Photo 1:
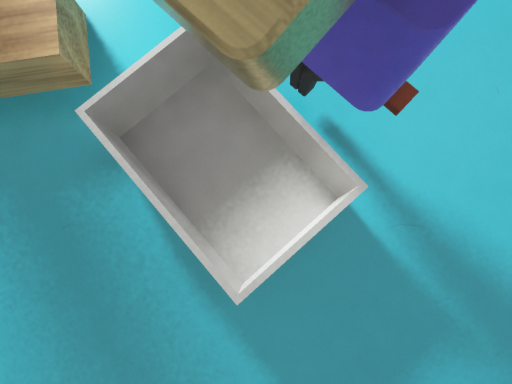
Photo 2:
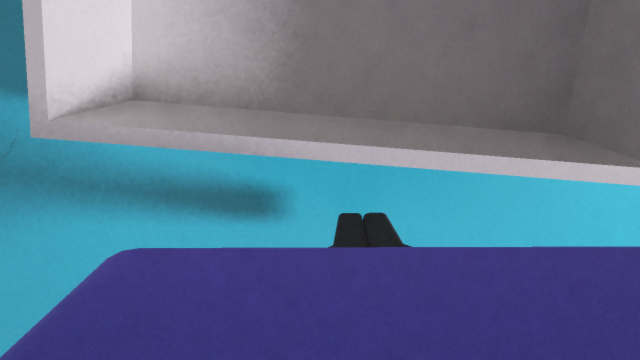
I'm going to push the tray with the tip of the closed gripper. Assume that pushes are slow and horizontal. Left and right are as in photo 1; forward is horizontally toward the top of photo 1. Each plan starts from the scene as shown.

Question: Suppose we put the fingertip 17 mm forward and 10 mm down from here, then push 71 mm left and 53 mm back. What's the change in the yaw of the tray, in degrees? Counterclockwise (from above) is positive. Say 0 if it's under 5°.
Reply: 17

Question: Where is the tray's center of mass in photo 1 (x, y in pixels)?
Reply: (224, 161)

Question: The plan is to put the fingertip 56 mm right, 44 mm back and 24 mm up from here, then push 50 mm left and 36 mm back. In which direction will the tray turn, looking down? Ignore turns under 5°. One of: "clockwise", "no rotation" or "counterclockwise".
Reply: clockwise

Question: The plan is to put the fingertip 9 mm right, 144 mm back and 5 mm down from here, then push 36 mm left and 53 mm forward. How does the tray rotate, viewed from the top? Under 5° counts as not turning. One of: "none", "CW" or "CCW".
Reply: none

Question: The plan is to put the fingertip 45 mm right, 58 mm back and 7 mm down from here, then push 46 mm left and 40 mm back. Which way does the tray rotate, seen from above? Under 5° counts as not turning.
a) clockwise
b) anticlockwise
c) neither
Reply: a

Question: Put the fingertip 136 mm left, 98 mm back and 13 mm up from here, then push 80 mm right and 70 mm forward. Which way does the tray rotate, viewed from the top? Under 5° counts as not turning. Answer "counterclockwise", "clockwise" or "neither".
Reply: clockwise

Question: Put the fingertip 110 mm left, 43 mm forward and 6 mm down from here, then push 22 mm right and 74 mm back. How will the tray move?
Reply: It slides, and turns counterclockwise by about 10° (seen from above).

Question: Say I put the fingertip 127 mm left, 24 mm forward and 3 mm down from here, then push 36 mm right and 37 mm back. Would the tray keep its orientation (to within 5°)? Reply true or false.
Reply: true
